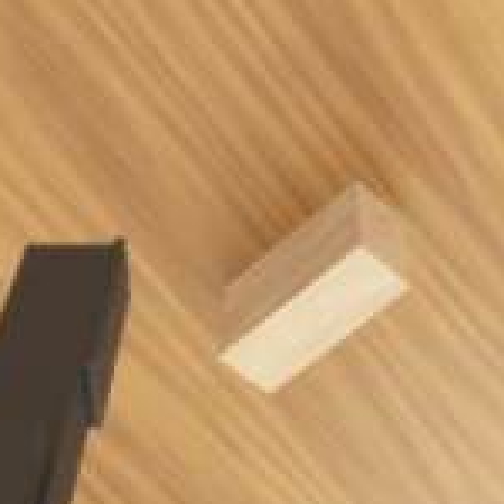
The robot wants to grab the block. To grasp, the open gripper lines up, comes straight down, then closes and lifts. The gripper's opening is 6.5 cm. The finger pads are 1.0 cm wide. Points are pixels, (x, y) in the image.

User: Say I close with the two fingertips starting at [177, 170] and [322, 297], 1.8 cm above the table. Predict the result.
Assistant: A finger hits the block on the way in.
